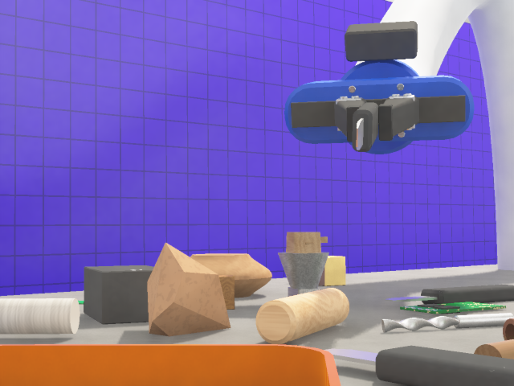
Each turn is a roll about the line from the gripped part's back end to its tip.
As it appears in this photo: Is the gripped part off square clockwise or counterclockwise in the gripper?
Clockwise
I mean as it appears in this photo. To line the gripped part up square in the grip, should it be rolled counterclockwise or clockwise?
Counterclockwise
